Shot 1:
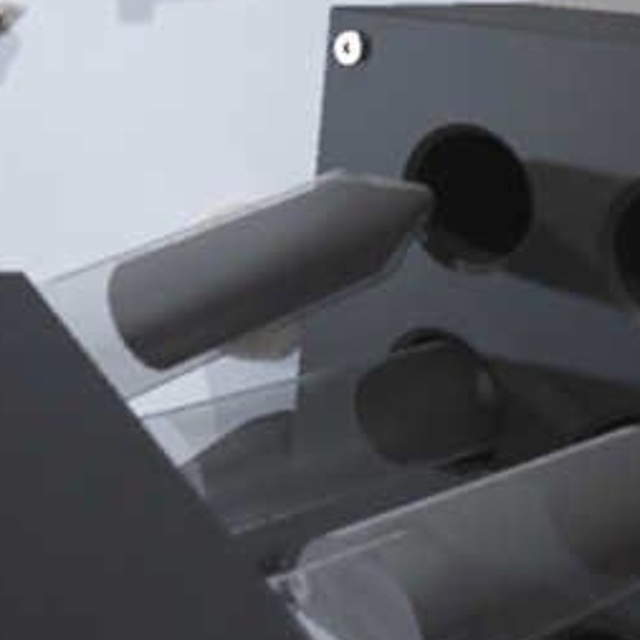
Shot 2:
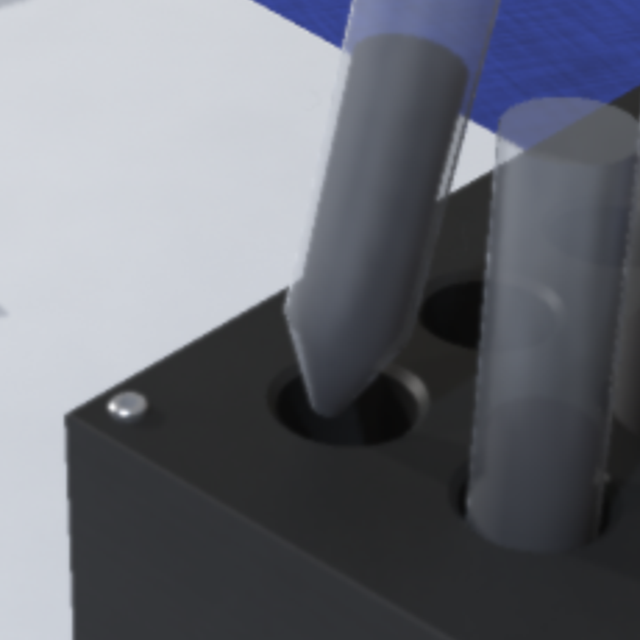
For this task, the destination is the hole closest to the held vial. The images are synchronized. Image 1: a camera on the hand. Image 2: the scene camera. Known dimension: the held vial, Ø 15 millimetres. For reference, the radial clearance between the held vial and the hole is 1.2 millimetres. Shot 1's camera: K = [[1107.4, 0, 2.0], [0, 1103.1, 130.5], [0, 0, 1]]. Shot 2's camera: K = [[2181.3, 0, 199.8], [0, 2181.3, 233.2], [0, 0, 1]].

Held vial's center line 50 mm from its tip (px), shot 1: (130, 321)
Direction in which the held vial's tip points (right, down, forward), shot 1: [0.83, -0.24, 0.50]
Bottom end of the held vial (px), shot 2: (327, 406)
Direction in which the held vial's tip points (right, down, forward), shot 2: [-0.15, 0.81, 0.57]
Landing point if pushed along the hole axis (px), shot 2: (327, 419)
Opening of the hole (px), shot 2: (347, 398)
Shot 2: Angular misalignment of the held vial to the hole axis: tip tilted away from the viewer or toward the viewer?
Away
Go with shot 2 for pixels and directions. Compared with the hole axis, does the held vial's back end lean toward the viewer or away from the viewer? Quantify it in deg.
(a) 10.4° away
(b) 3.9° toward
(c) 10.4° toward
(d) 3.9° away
b
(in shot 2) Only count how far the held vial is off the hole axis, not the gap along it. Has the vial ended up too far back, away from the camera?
No
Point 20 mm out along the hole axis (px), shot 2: (353, 258)
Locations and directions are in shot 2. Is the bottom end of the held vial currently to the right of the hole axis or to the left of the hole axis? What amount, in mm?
Left, 2.4 mm
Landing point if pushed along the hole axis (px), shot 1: (431, 197)
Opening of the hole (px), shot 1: (463, 198)
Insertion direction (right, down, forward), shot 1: [0.86, -0.07, 0.50]
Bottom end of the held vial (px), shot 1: (422, 198)
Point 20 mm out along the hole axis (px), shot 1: (355, 216)
